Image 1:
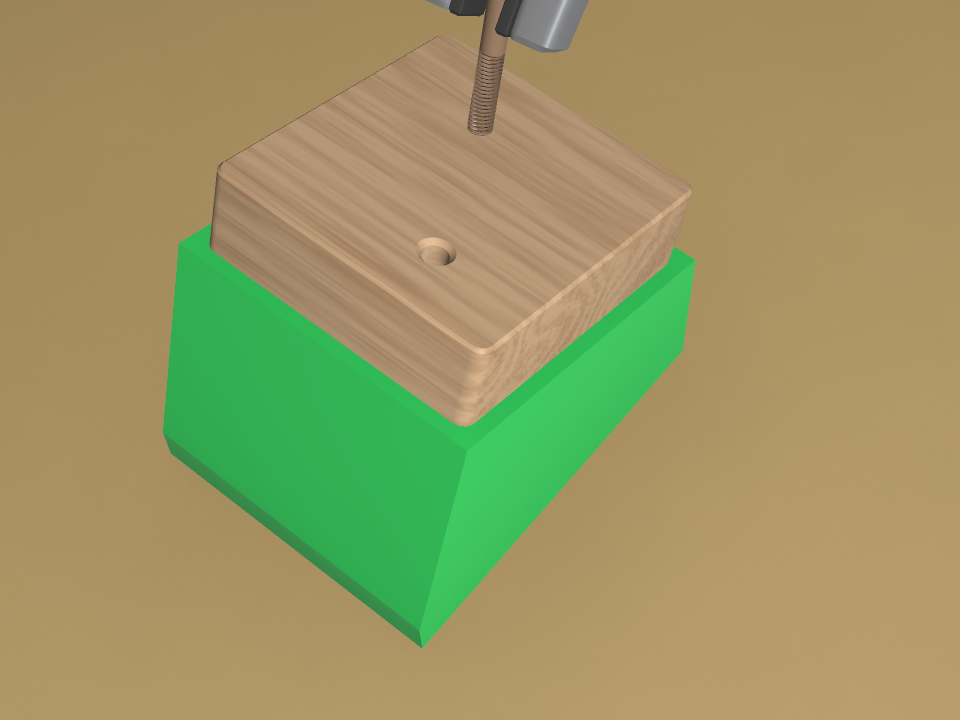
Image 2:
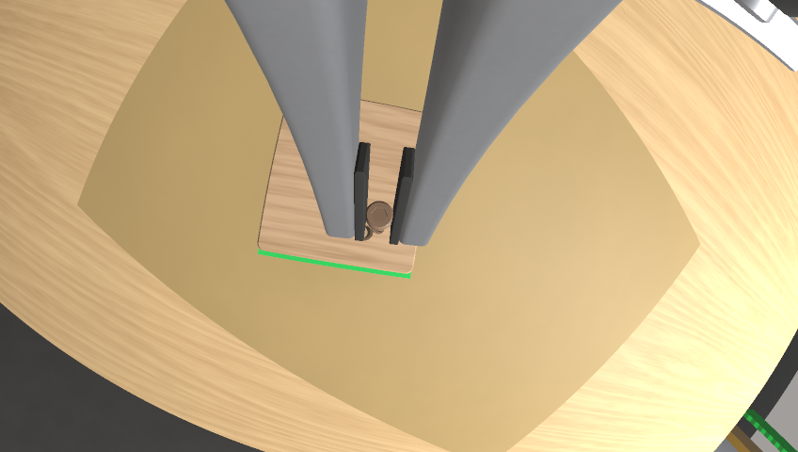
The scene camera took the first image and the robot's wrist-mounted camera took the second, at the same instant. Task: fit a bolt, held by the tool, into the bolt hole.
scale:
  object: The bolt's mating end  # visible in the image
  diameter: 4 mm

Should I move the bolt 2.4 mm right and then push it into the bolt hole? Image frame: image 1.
Not yet. That move goes the wrong way. Swing the bolt's back end 3 degrees right and 6 degrees toward the camera, pivoting on its tip. Move the bolt 2.4 mm left. Then push it straight in.
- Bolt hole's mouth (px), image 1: [436, 251]
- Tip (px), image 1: [479, 129]
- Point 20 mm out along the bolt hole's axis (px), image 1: [457, 156]
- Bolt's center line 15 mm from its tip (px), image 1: [493, 42]
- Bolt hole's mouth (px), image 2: [364, 231]
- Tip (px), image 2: [377, 227]
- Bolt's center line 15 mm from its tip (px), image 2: [378, 221]
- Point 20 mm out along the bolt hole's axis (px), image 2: [368, 229]
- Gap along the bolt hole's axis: 26.2 mm
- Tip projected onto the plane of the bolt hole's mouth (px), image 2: [370, 229]
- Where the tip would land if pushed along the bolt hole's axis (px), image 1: [450, 256]
